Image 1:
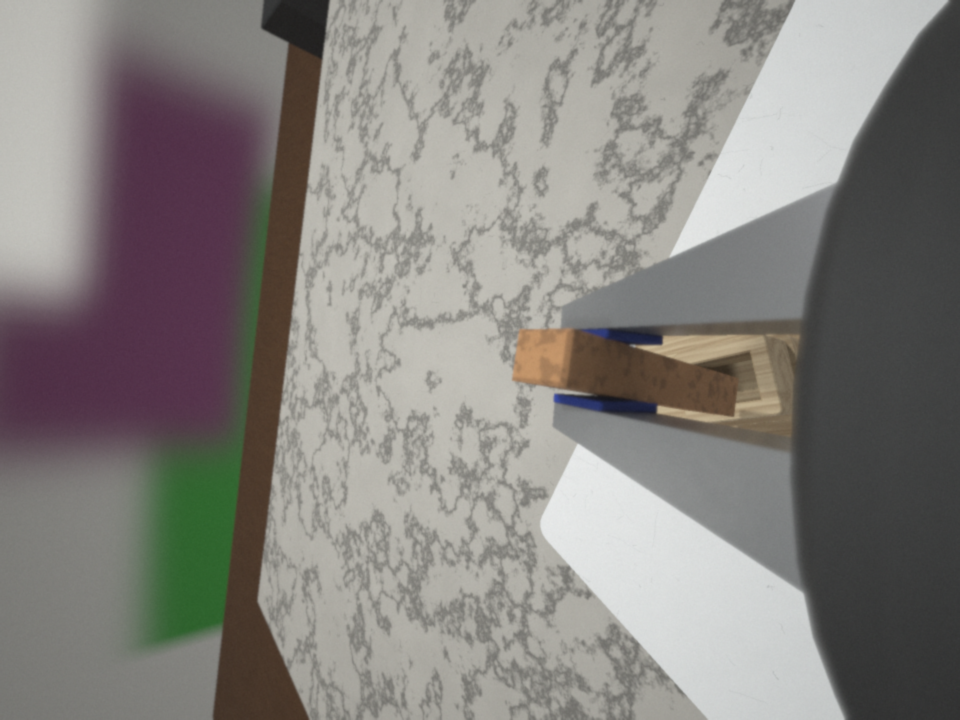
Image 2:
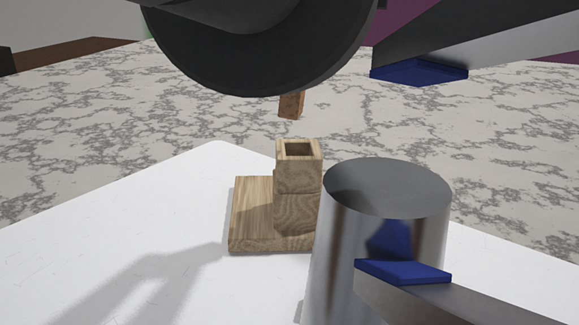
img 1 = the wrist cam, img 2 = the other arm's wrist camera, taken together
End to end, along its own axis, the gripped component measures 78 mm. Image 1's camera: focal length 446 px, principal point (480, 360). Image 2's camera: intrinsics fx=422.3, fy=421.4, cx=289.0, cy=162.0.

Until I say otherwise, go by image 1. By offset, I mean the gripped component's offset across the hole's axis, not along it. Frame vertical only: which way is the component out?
Toward the bottom

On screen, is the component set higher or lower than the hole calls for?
lower

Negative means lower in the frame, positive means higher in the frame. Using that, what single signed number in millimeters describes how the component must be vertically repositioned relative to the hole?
+4.8 mm

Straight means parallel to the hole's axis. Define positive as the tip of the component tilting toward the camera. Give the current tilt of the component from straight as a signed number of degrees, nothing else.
3

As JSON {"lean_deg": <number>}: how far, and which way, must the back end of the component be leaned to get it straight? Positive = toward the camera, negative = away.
{"lean_deg": 3}

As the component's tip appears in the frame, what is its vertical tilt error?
Tip tilted down

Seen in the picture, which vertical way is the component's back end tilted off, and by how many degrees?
Up, 5°

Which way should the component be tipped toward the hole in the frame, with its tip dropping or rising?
rising

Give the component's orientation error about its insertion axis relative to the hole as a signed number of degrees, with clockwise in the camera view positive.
16°

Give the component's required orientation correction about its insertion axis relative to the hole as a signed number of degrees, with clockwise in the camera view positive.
-16°

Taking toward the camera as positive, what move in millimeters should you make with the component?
-5.2 mm

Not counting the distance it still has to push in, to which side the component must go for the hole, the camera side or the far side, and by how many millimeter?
To the far side, 5.2 mm.

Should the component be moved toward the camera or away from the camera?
away from the camera
